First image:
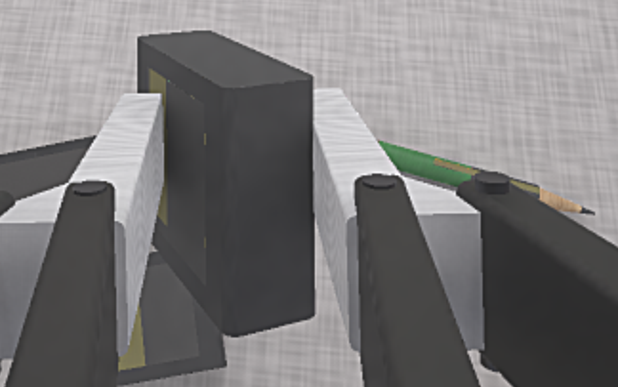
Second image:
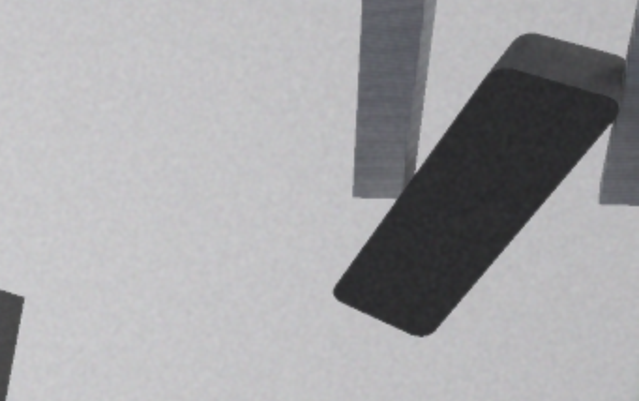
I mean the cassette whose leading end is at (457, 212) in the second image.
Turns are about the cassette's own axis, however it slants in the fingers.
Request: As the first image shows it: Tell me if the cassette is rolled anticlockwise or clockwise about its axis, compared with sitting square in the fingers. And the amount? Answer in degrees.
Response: Anticlockwise, 24°
